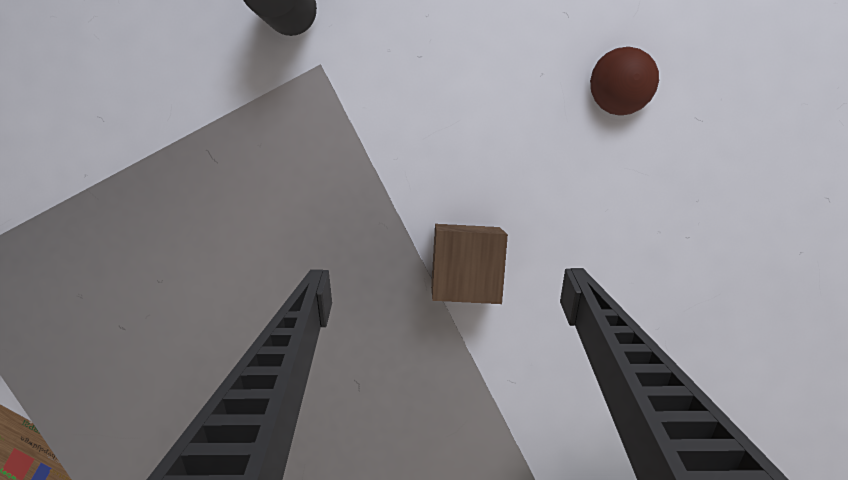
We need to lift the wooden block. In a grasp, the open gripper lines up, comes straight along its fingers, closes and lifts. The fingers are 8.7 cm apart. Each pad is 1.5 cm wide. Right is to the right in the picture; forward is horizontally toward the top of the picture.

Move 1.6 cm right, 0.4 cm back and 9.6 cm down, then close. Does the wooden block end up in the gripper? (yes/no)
yes

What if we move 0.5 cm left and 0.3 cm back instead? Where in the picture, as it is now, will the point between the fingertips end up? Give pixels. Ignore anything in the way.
(433, 292)

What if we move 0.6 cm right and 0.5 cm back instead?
(461, 299)

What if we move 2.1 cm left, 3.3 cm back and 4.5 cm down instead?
(396, 329)

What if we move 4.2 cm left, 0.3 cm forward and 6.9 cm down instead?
(356, 245)

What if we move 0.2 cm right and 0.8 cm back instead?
(450, 306)

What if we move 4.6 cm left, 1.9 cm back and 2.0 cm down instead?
(334, 317)

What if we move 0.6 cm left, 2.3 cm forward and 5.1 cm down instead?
(428, 210)

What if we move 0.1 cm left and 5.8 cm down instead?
(438, 255)
